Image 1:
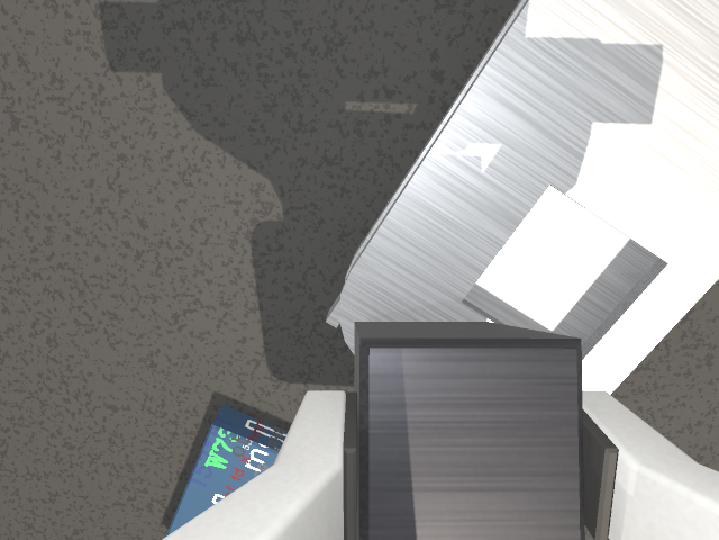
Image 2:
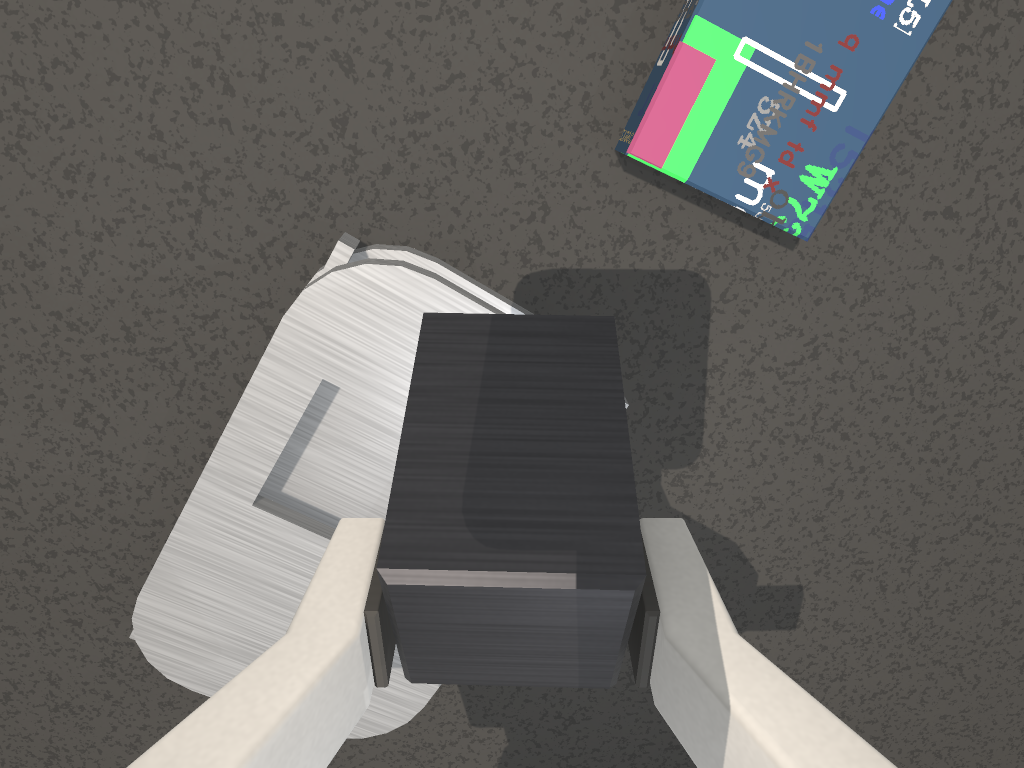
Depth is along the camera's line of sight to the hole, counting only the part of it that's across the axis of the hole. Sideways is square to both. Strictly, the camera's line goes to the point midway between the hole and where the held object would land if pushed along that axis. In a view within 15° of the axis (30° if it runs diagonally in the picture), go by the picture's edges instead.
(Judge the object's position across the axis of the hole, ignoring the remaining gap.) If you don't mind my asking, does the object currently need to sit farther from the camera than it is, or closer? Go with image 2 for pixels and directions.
farther

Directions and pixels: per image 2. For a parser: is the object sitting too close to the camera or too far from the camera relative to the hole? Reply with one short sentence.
It is too close to the camera.

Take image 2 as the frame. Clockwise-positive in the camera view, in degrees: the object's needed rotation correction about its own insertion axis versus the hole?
32°

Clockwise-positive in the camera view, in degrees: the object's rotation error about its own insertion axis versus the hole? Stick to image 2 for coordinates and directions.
-32°

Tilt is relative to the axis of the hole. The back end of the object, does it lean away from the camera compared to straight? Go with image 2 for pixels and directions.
Yes

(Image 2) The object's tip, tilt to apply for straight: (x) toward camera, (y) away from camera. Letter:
y

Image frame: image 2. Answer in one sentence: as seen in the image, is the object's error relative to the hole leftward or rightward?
Its error is rightward.

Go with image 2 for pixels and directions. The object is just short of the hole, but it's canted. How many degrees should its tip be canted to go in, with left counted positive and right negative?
+3°

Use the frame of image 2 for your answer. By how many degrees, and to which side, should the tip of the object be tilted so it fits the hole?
3° to the left
